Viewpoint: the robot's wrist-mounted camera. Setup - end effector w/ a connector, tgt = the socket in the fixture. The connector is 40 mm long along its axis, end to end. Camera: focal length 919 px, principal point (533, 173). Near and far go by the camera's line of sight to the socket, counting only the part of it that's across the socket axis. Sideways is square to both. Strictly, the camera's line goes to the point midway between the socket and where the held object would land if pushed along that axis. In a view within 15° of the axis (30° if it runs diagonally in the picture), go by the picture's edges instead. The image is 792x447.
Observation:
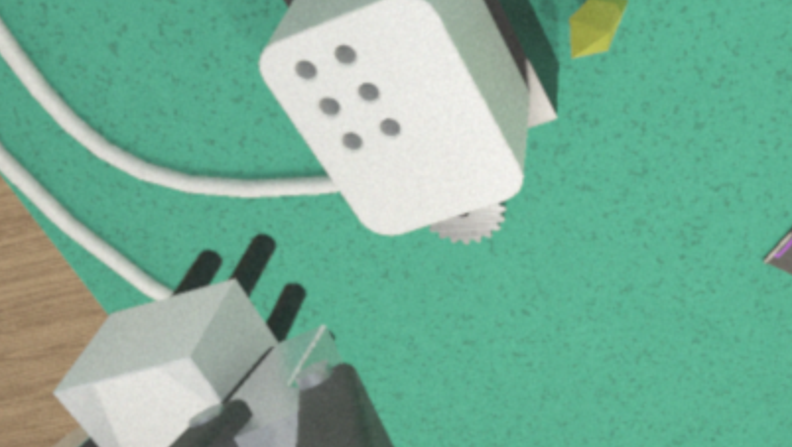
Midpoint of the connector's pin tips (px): (268, 298)
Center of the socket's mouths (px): (348, 100)
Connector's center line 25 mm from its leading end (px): (220, 390)
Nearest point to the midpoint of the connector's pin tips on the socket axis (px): (265, 304)
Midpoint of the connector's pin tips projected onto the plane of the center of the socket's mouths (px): (350, 95)
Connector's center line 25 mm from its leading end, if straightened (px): (228, 398)
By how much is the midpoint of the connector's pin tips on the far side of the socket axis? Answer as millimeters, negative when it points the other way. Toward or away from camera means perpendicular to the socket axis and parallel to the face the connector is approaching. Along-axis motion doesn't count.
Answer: -1.7
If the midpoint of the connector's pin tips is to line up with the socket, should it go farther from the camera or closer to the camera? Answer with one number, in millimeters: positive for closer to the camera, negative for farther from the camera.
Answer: -1.7
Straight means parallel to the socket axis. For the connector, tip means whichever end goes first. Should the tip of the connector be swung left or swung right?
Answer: It should be swung left.
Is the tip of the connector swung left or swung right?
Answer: It's swung right.
